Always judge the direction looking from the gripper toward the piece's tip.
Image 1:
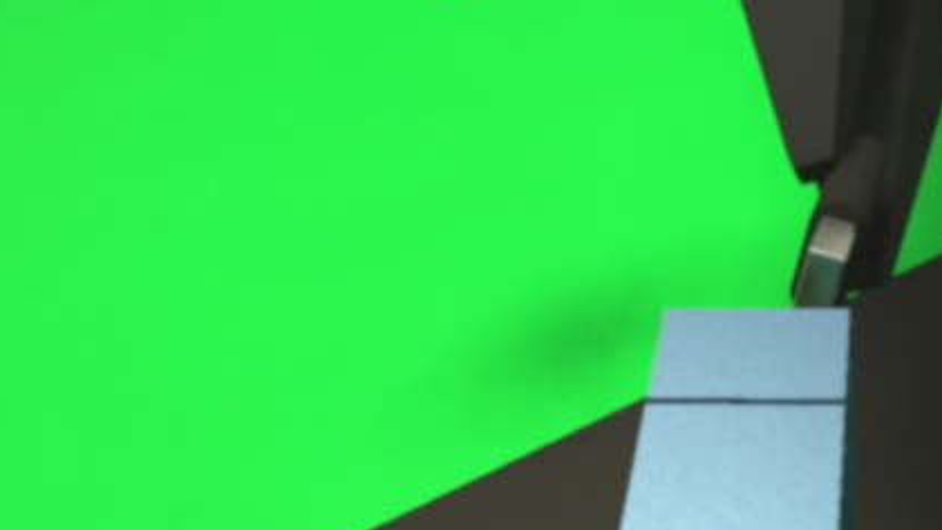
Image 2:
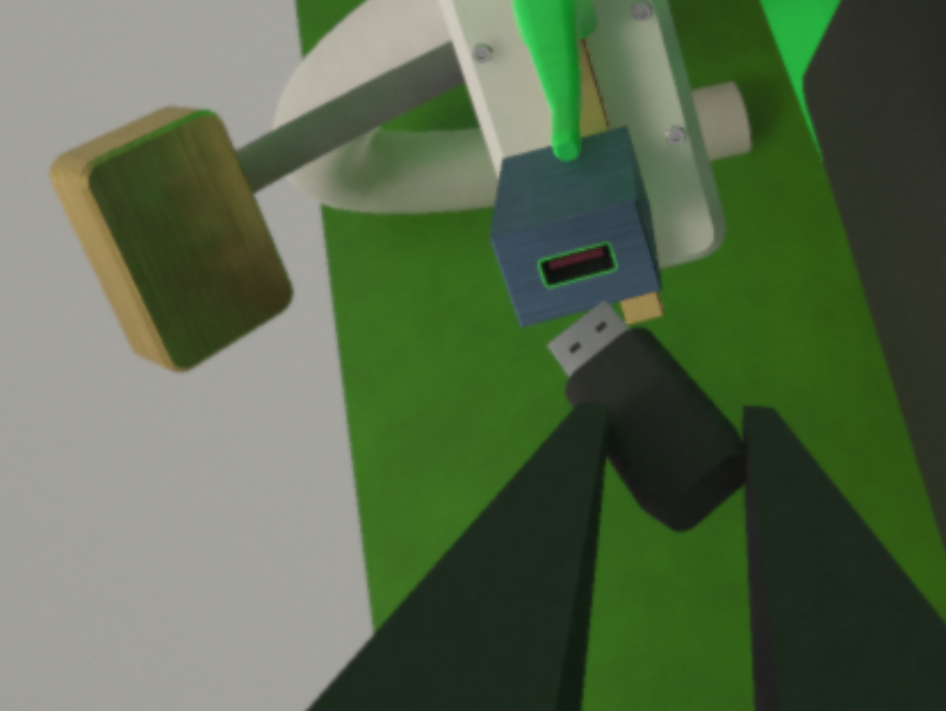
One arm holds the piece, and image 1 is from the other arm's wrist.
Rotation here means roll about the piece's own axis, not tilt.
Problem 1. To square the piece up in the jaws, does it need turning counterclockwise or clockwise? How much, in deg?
32° clockwise
